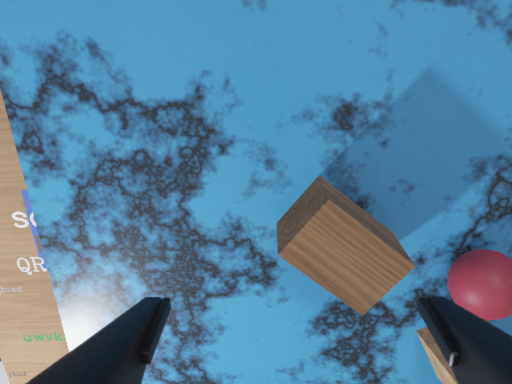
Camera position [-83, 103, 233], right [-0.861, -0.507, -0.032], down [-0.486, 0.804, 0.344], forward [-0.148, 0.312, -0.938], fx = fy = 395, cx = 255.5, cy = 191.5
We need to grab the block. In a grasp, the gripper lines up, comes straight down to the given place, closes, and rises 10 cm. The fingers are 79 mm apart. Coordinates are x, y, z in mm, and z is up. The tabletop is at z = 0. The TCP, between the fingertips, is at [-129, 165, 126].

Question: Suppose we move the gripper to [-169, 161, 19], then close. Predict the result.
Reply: It slips out as the fingers close.

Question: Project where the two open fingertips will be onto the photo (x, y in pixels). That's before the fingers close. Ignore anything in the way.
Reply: [276, 218] and [411, 217]

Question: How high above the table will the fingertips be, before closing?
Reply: 19 mm

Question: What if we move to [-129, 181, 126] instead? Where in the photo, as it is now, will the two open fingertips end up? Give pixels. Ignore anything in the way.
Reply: [150, 336] and [386, 336]

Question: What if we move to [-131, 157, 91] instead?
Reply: [205, 238] and [404, 237]

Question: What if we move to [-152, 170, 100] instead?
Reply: [231, 298] and [432, 298]
